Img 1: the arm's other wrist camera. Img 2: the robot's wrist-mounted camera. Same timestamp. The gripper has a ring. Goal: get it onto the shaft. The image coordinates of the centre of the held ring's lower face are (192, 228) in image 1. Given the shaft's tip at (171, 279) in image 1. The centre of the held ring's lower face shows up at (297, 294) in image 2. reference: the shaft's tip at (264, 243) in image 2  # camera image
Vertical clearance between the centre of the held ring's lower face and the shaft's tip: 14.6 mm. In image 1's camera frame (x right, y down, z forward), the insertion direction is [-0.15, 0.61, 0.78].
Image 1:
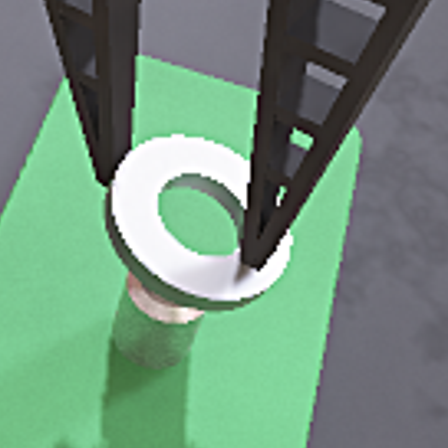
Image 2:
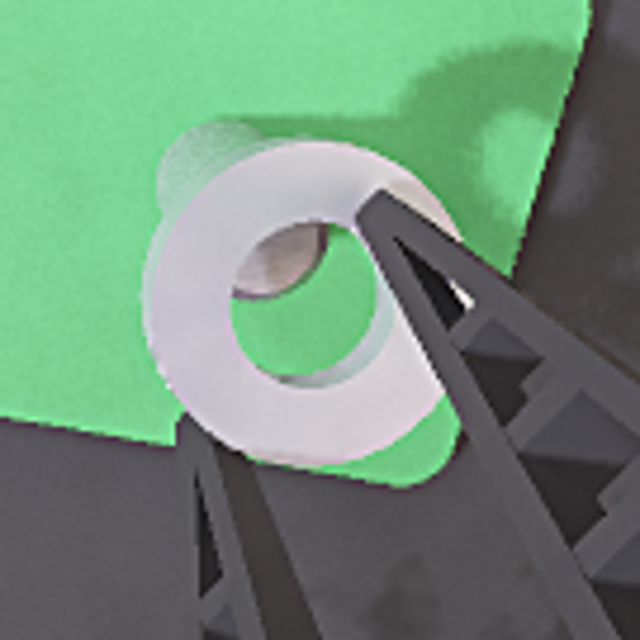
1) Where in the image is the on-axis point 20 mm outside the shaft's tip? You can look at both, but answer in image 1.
(195, 213)
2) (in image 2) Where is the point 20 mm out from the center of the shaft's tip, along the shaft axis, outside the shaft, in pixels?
(323, 323)
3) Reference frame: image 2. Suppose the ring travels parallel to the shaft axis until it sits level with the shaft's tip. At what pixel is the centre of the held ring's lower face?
(256, 237)
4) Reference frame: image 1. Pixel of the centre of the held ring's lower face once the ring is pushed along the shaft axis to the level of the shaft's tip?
(175, 275)
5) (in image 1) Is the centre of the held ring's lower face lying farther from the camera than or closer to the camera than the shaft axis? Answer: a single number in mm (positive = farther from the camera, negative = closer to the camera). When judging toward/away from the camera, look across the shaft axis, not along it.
1.0
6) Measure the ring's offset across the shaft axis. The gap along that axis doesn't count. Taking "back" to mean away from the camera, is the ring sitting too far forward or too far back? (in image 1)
too far back
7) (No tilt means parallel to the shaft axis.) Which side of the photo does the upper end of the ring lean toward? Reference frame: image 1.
The right.
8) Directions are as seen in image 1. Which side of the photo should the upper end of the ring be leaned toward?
The left.
